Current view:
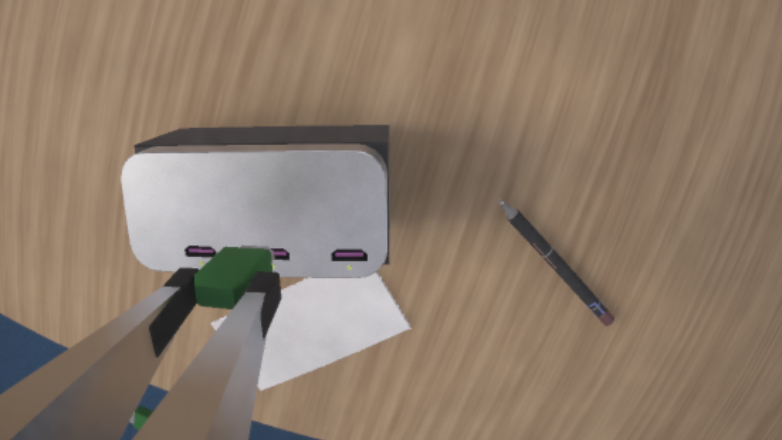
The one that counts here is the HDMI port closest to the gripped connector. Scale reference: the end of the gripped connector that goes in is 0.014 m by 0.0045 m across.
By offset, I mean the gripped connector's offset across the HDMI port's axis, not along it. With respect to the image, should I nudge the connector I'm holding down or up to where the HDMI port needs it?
down

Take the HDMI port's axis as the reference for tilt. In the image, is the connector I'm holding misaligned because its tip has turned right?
Yes

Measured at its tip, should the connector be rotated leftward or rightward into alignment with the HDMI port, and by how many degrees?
Leftward, 3°
